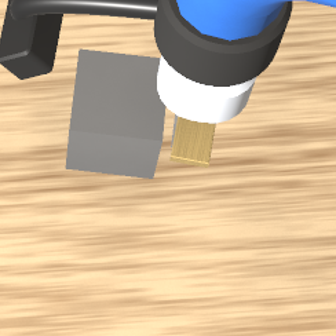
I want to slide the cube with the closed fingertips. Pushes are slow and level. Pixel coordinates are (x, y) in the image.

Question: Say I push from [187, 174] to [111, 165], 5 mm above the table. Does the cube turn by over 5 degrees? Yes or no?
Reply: Yes
